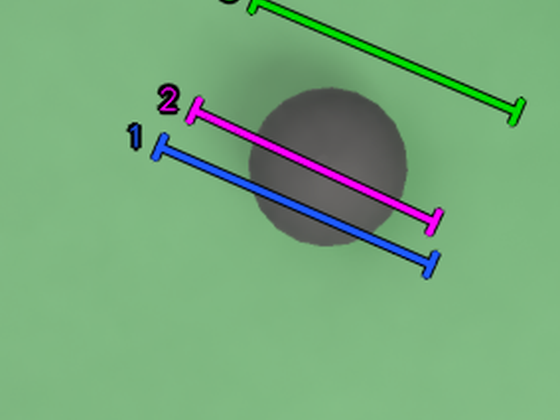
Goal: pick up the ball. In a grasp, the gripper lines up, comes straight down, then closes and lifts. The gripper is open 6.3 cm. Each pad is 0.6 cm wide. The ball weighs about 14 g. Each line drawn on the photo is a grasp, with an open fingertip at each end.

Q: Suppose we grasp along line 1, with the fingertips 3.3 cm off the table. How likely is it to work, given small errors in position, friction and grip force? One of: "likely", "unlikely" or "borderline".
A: unlikely
